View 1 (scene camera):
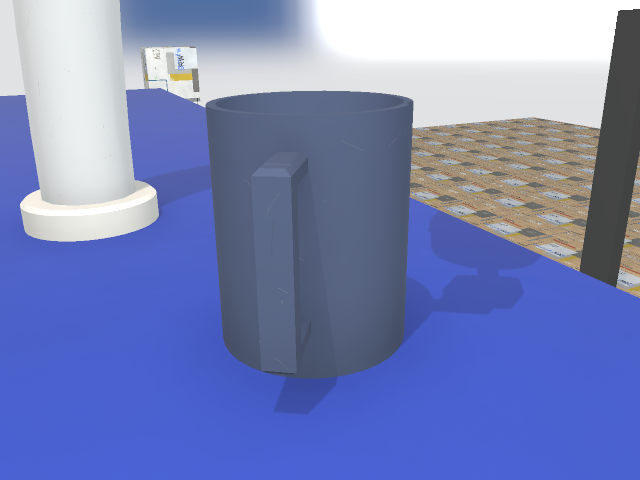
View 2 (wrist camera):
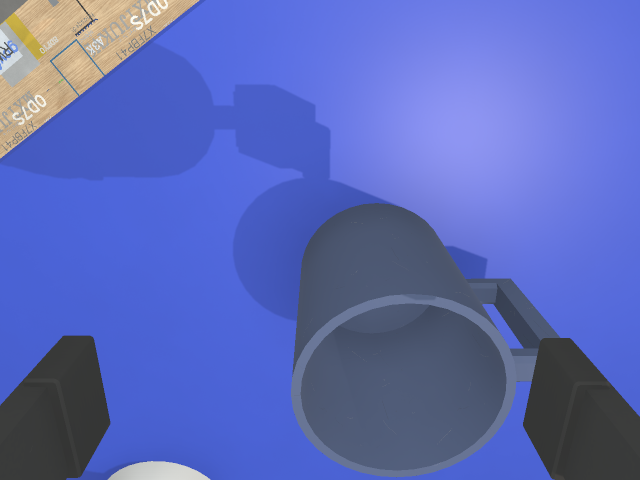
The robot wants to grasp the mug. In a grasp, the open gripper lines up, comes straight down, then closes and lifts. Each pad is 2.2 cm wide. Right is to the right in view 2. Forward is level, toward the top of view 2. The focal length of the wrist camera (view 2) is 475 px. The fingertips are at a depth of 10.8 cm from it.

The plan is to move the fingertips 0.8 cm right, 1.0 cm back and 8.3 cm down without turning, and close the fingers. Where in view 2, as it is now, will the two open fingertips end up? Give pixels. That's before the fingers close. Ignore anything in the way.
[216, 266] and [460, 267]

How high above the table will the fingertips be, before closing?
6.7 cm

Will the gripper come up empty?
Yes.
